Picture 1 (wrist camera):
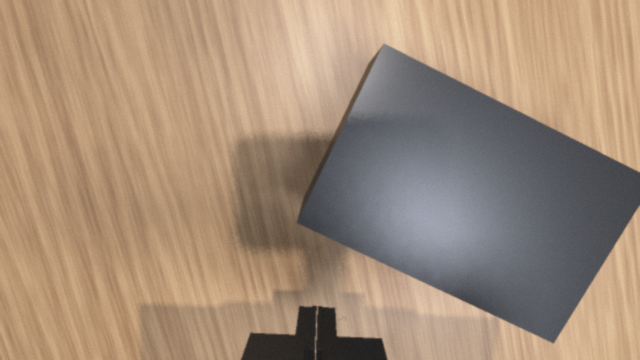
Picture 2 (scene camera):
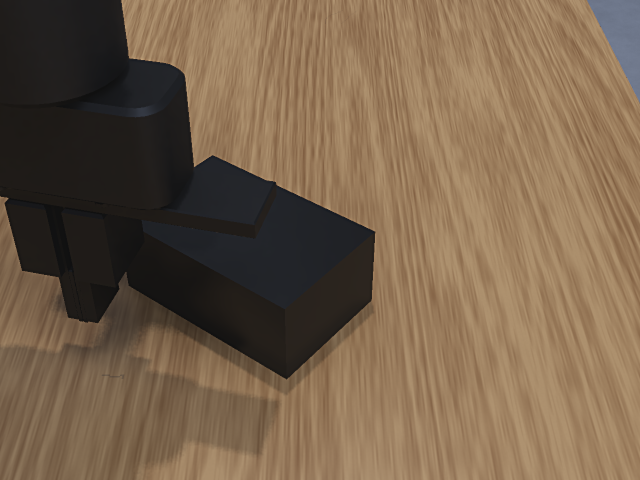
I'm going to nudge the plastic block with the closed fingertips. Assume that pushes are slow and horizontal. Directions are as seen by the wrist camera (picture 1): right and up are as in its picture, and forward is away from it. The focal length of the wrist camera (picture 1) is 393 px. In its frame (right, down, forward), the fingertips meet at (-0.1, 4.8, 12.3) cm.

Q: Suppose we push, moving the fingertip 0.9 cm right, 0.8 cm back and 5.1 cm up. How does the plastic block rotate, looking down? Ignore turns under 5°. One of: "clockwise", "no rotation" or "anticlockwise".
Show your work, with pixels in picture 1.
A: The push goes from (316, 332) to (347, 168).
In picture 1, it goes mostly up.
The center of mass is at (452, 190). Projected to the push's height, it's at (461, 195).
The push's line passes left of the center of mass.
Pushing up, left of the center of mass, turns it clockwise.
Answer: clockwise
